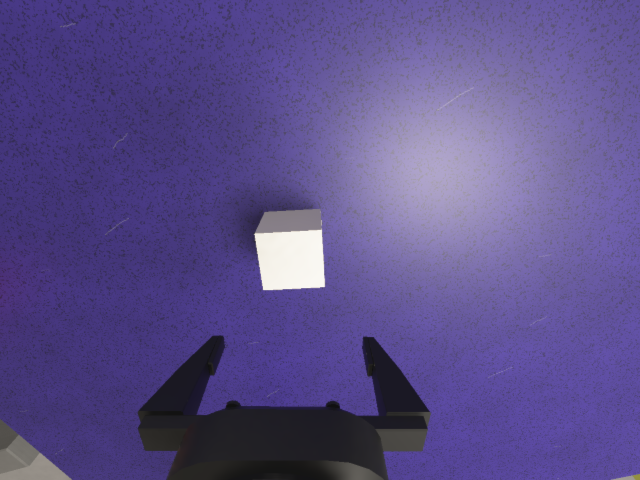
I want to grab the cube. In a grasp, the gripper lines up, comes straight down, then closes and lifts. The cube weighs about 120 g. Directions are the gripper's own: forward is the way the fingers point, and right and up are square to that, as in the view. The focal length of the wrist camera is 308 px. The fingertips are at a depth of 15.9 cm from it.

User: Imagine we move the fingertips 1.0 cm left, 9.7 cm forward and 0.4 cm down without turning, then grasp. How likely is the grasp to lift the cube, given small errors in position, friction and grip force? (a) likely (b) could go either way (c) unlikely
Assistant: b

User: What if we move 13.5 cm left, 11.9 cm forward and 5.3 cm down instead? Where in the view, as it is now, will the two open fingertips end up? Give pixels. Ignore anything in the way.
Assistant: (118, 293) and (195, 294)

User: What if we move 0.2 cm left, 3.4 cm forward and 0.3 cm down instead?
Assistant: (236, 305) and (350, 306)

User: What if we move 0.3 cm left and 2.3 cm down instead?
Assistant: (223, 374) and (353, 374)

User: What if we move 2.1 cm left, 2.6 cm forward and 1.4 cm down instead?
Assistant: (204, 328) and (321, 329)

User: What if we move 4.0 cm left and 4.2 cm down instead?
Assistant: (161, 397) and (287, 398)

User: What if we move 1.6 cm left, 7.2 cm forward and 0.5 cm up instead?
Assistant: (228, 264) and (326, 265)

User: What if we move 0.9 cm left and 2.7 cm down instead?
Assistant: (212, 378) and (342, 379)
